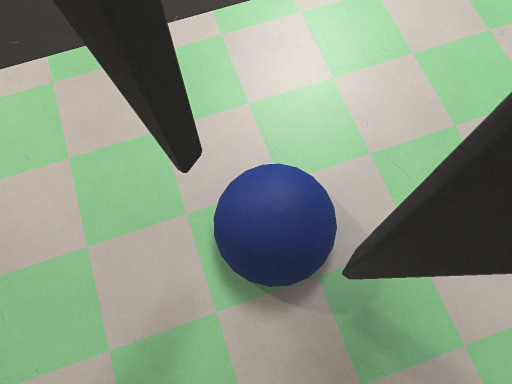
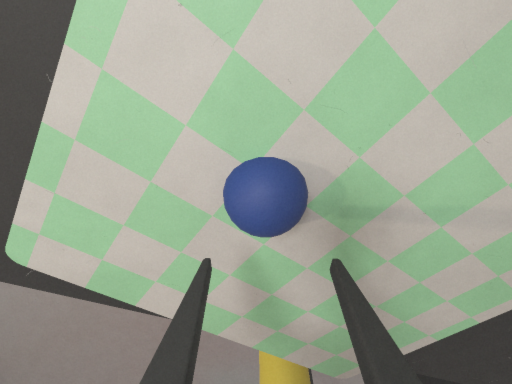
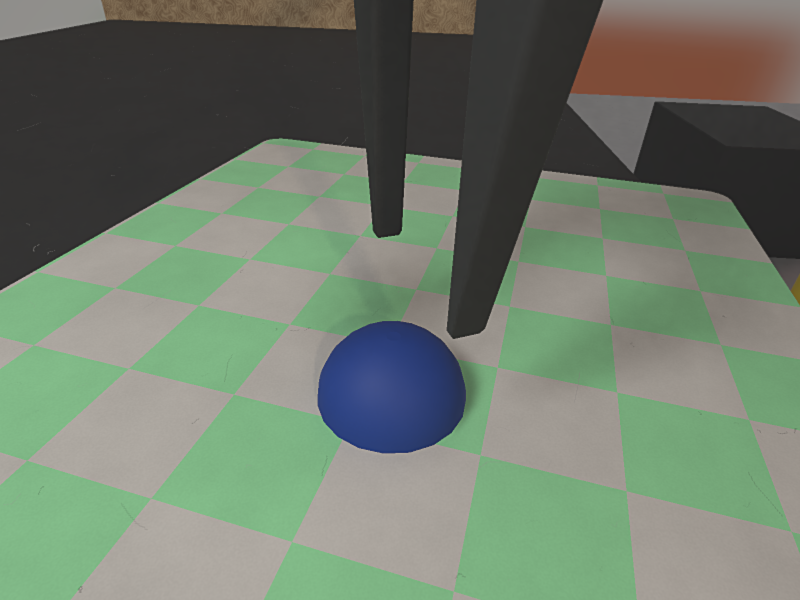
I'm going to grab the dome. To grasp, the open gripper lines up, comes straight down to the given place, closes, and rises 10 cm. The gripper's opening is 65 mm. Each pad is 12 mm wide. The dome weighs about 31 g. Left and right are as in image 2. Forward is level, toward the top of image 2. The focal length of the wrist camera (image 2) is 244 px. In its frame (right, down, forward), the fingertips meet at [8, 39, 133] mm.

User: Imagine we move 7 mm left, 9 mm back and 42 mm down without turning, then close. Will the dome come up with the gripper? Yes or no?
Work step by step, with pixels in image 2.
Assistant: Open fingertips: [211, 224] and [303, 225]
Their height above the table: 9 mm
Way in: clear.
The fingers overlap it by 16 mm from their tips.
They meet a corner or a slope.
That's too steep for friction to hold.
Answer: No
